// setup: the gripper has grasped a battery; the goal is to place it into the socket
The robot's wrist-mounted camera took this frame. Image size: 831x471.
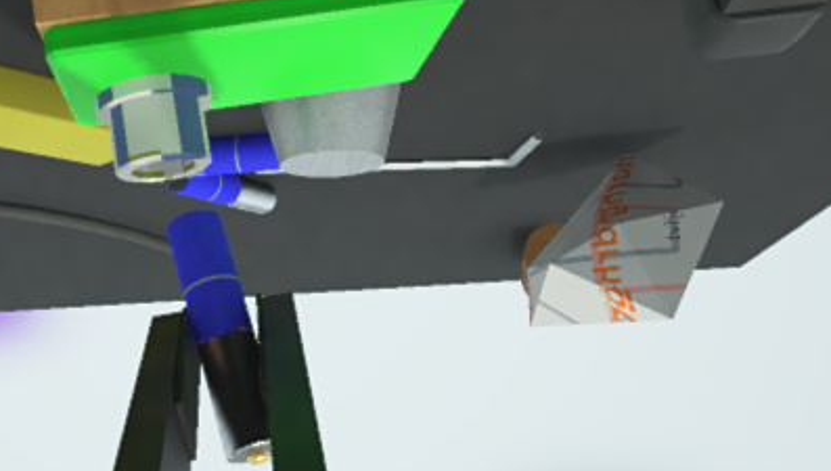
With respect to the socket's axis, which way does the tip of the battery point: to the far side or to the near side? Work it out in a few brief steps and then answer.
If it were straight, the battery would be seen about 79° from end-on
It's seen about 62° from end-on
Its rear end leans 79 - 62 = 17° to the near side, so its tip points to the far side
Answer: far side
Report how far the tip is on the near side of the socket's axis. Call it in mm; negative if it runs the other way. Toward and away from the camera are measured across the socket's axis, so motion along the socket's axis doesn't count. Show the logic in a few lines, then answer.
Tip at [193, 223], socket at [163, 169]
Gap along the axis ≈ 11.1 mm
Pushed straight in, it lands at [184, 166]
Its miss has a component of 0.6 px to the far side
Scale that way ≈ 1.33 px/mm
Offset = 0.6 / 1.33 = 0.5 mm
Answer: -0.5
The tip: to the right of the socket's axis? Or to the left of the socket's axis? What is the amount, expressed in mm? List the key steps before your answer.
Tip at [193, 223], socket at [163, 169]
Gap along the axis ≈ 11.1 mm
Pushed straight in, it lands at [184, 166]
Its miss has a component of 21.2 px right
Scale that way ≈ 5.26 px/mm
Offset = 21.2 / 5.26 = 4.0 mm
Answer: 4.0 mm right
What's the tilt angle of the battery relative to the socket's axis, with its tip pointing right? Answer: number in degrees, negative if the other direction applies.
-6
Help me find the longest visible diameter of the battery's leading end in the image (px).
54
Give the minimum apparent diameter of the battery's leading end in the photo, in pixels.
25
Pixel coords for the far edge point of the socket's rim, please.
[165, 177]
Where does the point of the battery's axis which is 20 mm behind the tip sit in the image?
[220, 320]
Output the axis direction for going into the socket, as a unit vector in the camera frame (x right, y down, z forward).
[-0.16, -0.96, 0.24]
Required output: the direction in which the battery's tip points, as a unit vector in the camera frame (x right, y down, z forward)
[-0.26, -0.83, 0.50]
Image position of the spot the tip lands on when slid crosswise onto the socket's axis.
[172, 226]
